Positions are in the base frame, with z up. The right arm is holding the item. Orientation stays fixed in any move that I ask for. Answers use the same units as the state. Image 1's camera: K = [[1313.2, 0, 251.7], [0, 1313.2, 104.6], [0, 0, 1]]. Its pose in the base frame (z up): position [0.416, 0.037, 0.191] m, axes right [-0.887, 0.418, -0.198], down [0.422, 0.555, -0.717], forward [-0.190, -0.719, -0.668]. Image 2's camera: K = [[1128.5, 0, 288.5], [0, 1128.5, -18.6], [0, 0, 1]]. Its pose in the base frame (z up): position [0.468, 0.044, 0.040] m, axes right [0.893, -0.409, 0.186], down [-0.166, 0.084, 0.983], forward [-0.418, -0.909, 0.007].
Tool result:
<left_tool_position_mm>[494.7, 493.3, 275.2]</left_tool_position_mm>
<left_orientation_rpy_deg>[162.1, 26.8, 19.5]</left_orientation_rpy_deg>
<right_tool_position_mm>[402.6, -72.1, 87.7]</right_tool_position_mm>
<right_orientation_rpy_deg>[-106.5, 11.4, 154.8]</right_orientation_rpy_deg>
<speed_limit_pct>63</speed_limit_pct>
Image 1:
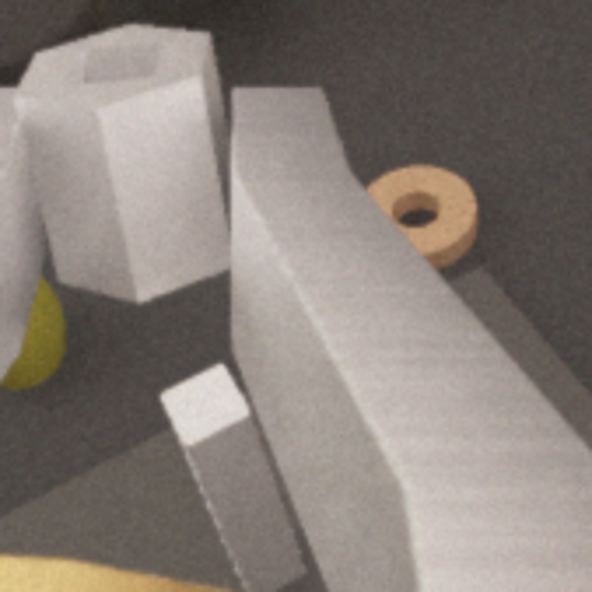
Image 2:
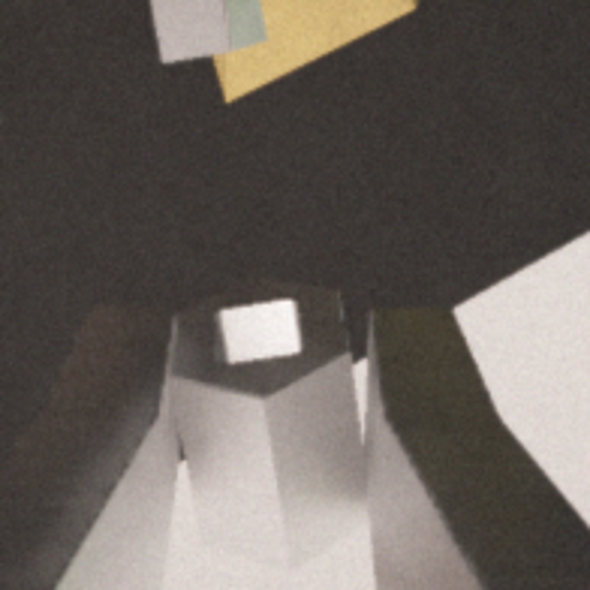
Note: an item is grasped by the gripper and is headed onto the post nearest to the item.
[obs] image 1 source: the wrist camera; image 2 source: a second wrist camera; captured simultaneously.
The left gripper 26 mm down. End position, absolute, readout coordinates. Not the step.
[494.7, 493.3, 249.2]
